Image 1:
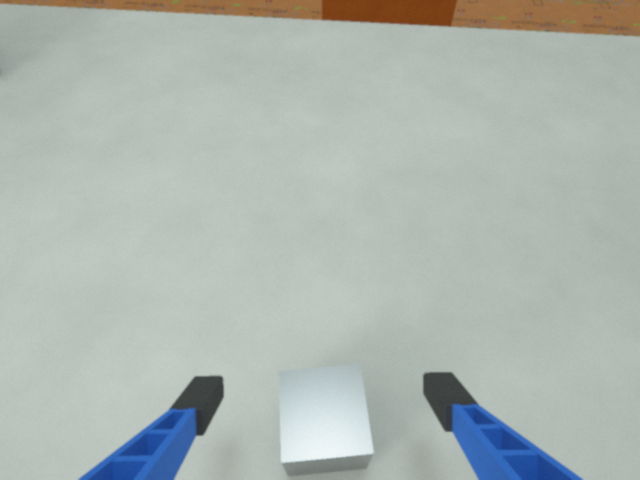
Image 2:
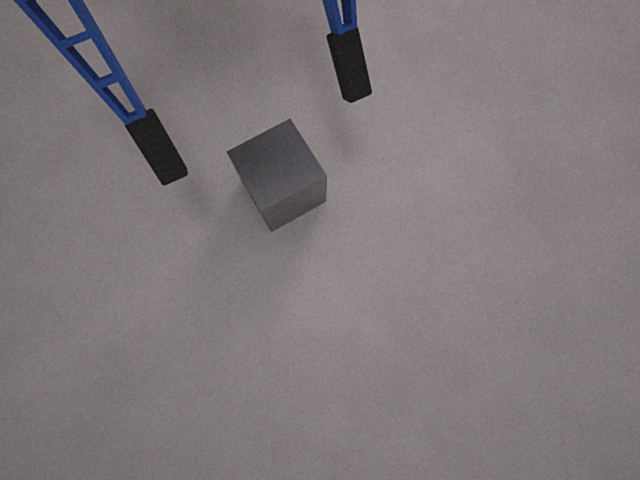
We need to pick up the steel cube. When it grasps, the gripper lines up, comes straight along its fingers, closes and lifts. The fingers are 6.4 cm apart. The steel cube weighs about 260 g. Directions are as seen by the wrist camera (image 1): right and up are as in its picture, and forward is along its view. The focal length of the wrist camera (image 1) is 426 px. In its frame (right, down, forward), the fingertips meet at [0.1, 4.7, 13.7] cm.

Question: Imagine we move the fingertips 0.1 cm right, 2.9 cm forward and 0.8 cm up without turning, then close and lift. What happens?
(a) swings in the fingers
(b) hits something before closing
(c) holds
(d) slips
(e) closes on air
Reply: e

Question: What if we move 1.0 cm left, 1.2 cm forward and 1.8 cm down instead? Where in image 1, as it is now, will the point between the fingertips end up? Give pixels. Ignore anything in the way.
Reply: [294, 425]

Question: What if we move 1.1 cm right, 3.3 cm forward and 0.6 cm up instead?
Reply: [350, 343]

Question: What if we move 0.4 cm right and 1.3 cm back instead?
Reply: [338, 400]

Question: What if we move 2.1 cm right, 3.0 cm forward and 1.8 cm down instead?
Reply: [375, 405]

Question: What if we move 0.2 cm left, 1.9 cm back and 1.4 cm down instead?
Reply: [317, 458]

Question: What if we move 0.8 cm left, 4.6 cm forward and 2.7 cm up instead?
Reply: [305, 286]
